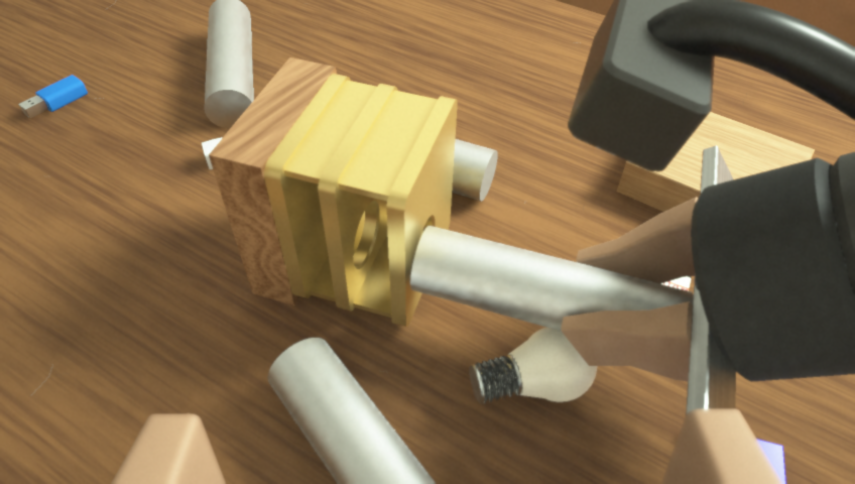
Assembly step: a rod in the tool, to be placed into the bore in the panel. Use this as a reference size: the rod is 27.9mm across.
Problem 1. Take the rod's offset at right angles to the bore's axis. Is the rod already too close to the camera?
Yes
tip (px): [421, 258]
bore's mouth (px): [424, 249]
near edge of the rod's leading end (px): [414, 256]
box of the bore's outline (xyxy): [413, 217, 434, 282]
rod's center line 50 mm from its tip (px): [539, 289]
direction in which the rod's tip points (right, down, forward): [-0.95, -0.24, 0.19]
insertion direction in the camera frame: [-0.95, -0.24, 0.19]
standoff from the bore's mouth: 2 mm
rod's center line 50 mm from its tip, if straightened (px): [539, 289]
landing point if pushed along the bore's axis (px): [416, 256]
